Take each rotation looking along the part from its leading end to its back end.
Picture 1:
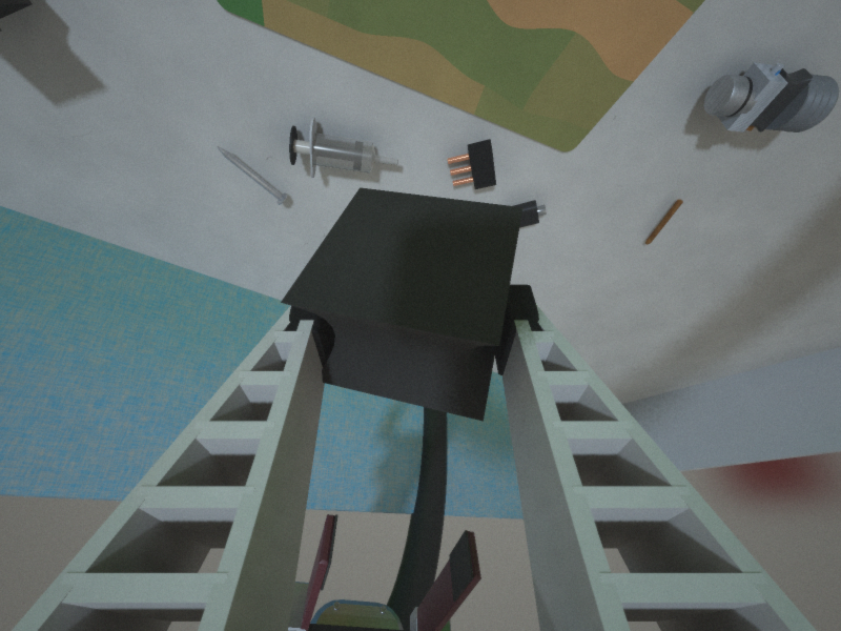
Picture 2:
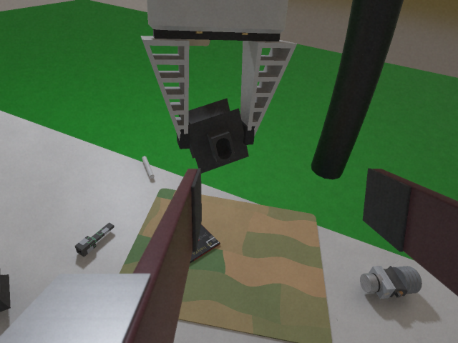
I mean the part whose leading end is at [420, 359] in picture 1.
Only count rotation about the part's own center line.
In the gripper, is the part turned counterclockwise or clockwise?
Counterclockwise
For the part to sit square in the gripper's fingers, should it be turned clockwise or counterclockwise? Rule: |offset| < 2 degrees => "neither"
Clockwise
